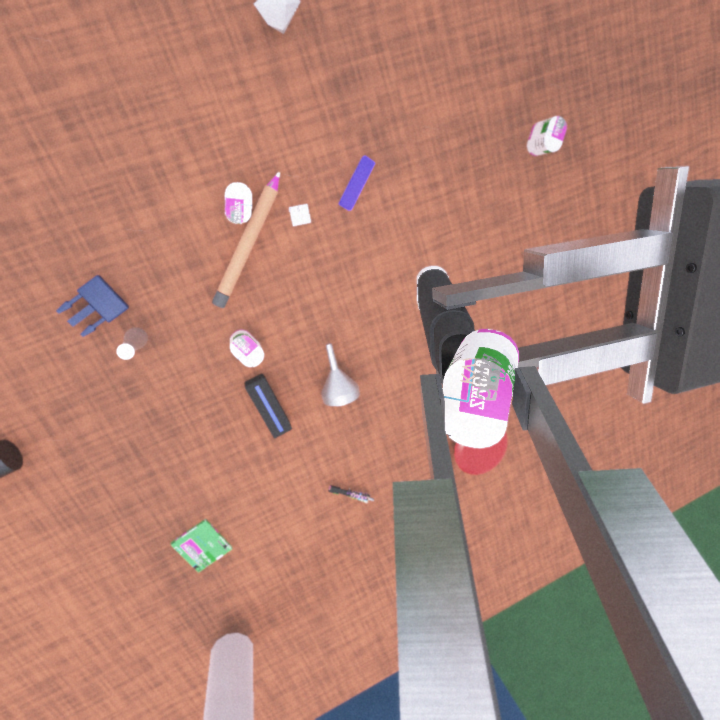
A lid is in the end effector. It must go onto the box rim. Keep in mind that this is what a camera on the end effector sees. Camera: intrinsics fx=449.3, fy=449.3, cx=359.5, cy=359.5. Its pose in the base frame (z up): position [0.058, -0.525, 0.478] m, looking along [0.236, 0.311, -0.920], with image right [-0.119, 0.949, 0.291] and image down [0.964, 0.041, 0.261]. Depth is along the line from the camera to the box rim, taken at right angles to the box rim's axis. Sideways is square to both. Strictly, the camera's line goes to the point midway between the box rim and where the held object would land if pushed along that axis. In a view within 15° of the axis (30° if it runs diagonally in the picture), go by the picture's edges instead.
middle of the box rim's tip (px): (459, 362)
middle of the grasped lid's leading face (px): (486, 369)
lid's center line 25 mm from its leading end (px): (476, 398)
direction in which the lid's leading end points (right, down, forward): [0.37, -0.39, 0.84]
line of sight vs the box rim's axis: 25°
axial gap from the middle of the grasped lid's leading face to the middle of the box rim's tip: 12.4 mm
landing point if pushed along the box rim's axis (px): (480, 357)
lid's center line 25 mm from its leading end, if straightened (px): (500, 399)
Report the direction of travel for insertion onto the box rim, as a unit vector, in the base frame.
[-0.17, 0.32, -0.93]
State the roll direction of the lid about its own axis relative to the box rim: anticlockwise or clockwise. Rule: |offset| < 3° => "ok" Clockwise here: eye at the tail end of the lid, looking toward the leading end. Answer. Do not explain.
clockwise
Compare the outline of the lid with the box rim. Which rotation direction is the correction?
Counterclockwise
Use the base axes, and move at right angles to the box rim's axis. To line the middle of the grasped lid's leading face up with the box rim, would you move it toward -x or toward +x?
+x
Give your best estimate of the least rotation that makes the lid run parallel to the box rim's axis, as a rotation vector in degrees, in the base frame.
[-18, -4, 2]
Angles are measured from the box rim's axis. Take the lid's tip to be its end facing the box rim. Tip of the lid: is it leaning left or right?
Right.
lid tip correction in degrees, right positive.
-18
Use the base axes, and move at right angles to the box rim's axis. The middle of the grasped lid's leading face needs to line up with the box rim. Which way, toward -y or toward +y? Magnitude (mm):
-y, 7.7 mm
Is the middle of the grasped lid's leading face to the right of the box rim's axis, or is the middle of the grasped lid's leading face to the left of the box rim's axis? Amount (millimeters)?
right, 8.7 mm
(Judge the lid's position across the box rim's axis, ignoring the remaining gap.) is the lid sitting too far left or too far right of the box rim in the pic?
too far right
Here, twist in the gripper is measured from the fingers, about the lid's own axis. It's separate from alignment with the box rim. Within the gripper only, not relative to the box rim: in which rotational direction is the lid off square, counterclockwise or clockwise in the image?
Clockwise
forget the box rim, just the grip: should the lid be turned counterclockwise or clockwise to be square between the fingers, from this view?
counterclockwise
